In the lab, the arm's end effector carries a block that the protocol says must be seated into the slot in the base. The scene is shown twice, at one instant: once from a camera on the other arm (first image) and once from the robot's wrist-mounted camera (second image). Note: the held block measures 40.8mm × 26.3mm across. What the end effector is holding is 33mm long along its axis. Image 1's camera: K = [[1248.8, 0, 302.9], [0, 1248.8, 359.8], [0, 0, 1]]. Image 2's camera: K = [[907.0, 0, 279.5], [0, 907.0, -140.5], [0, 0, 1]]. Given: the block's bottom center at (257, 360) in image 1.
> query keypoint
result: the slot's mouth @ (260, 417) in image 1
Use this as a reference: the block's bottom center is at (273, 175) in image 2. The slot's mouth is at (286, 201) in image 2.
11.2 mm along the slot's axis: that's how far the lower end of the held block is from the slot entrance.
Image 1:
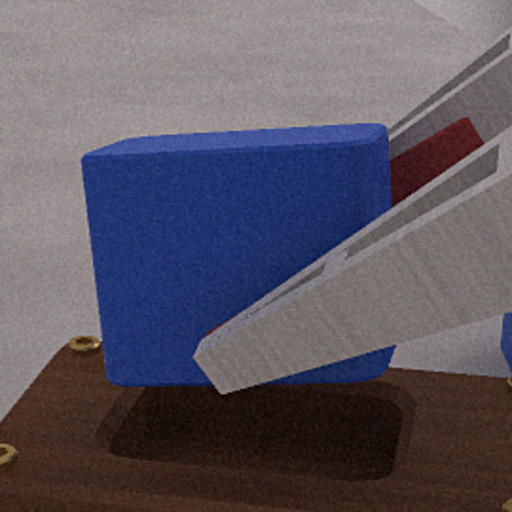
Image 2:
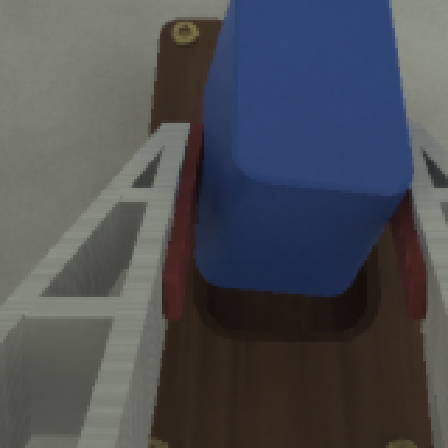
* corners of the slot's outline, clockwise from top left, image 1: (151, 365), (407, 388), (389, 478), (98, 448)
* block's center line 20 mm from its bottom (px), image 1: (245, 227)
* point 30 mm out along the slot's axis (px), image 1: (261, 234)
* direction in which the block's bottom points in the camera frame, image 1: [0.07, 0.96, 0.27]
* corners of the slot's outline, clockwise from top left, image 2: (214, 93), (356, 97), (371, 329), (202, 326)
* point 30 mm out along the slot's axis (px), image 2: (299, 127)
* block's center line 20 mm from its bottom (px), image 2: (300, 110)
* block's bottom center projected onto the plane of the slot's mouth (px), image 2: (270, 201)
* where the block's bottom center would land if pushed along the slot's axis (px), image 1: (257, 426)
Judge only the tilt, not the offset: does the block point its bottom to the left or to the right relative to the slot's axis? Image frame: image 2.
left
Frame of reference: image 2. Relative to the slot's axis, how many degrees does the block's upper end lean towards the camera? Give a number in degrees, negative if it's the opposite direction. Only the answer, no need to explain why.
-8
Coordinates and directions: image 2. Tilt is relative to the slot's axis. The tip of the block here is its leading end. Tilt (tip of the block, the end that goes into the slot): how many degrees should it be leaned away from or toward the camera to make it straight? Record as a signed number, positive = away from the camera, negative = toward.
8°
